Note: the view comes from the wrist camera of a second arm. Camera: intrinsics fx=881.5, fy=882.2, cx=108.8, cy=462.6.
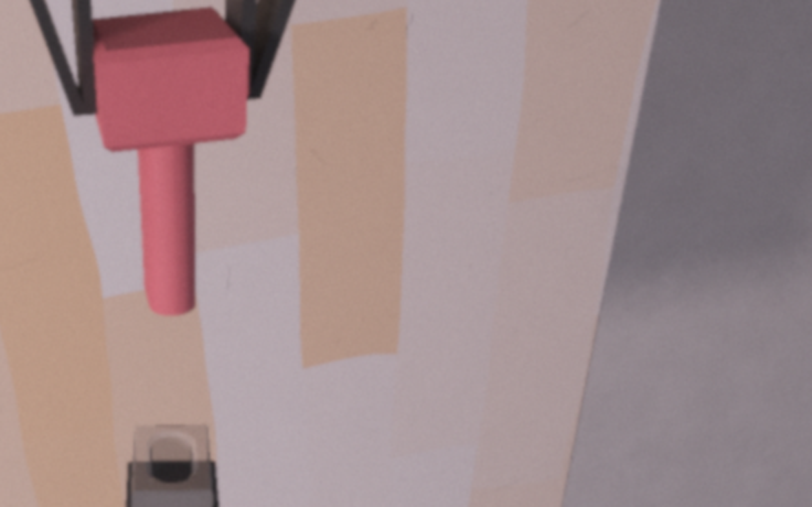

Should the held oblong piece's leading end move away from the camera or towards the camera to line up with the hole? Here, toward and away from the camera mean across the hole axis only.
Towards
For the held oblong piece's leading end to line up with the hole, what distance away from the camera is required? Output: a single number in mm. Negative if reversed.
-1.9
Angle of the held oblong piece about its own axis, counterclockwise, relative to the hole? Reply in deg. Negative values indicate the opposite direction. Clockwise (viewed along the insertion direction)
8
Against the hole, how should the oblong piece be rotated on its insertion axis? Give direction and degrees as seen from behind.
Clockwise 8°
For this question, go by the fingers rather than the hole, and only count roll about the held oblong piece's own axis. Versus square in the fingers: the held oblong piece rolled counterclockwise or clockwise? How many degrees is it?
Clockwise, 1°
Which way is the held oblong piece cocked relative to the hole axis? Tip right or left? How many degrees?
Right, 1°
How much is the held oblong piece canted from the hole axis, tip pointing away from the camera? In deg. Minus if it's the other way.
1
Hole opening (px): (171, 456)
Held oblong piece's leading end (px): (169, 294)
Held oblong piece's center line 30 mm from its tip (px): (162, 61)
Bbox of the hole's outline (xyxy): [149, 433, 193, 480]
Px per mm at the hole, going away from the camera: 4.0
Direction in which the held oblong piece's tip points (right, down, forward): [0.07, 0.77, 0.64]
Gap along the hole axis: 26.4 mm
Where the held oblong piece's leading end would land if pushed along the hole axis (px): (171, 448)
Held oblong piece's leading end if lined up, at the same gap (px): (169, 301)
